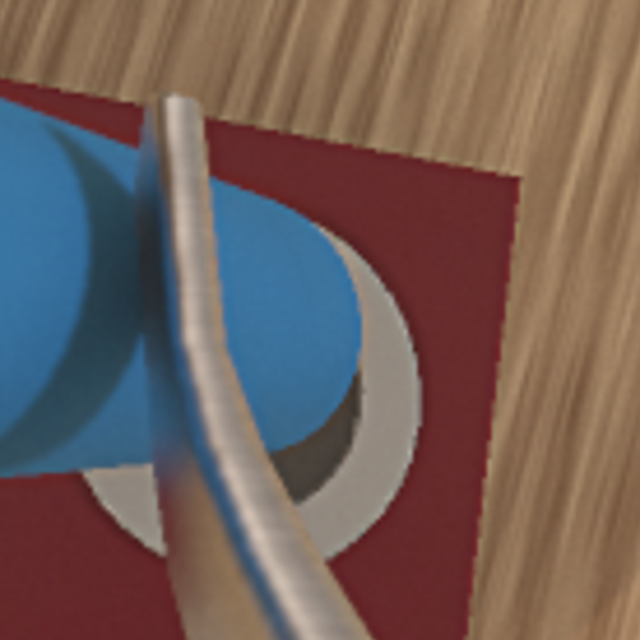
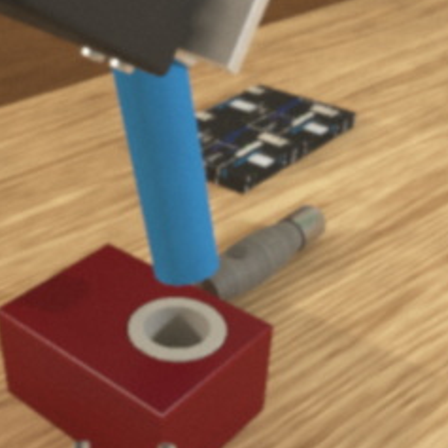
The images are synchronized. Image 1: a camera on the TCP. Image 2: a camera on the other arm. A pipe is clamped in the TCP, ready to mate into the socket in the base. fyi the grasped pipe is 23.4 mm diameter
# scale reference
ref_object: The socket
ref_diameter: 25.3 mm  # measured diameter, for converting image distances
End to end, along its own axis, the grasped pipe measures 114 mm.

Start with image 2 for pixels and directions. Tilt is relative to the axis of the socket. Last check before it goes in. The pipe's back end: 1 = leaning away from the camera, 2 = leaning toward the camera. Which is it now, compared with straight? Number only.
1

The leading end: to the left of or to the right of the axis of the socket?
right

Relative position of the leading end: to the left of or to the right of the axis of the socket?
right

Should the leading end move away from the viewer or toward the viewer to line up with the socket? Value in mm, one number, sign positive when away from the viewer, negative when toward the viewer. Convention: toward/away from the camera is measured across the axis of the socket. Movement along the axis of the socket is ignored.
-4

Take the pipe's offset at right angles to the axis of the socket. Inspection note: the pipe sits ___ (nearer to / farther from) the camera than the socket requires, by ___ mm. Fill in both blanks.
Farther from, 4 mm

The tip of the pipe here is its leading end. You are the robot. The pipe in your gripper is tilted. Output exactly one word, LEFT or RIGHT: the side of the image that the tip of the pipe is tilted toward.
RIGHT

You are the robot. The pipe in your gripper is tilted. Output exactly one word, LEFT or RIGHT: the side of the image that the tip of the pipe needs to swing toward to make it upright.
LEFT

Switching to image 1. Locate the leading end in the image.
(236, 322)

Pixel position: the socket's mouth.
(237, 384)

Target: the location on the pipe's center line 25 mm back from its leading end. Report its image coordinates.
(167, 312)

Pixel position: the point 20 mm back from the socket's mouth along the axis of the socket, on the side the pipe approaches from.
(231, 381)

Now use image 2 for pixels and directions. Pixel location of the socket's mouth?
(176, 326)

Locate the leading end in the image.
(186, 268)

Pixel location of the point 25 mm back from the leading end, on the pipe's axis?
(175, 205)

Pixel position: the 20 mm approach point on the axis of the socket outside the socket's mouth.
(177, 283)

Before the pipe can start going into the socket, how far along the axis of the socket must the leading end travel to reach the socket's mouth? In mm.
24 mm

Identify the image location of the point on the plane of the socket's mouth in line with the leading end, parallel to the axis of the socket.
(185, 319)

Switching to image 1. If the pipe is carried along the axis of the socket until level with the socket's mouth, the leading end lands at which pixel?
(242, 331)

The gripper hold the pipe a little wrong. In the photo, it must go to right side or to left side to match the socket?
Left side

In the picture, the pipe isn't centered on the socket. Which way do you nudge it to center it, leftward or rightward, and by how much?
Leftward, 1 mm
